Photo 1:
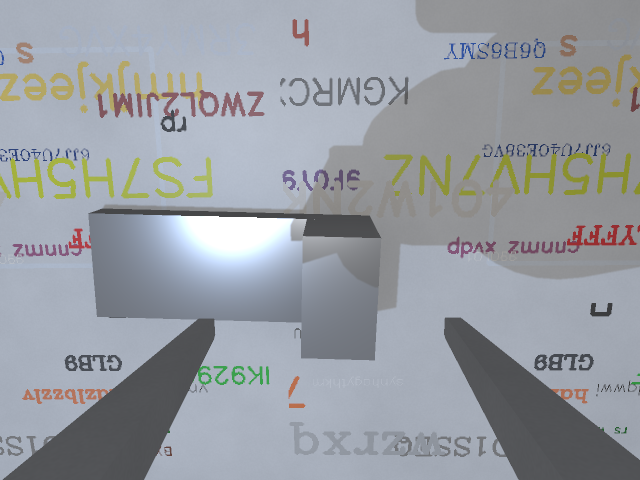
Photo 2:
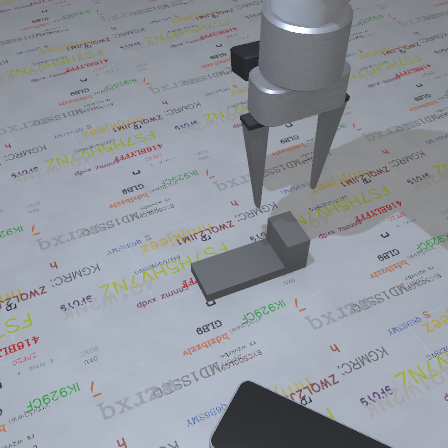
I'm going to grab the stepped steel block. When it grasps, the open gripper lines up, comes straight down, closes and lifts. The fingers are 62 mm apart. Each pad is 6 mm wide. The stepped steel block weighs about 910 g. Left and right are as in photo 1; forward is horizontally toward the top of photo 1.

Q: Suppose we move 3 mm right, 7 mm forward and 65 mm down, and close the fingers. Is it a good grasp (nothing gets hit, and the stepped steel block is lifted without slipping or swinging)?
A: Yes

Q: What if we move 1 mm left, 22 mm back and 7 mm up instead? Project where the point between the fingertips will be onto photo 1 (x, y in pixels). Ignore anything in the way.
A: [324, 415]

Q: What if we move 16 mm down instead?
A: [328, 305]

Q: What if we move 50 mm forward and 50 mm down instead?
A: [329, 134]
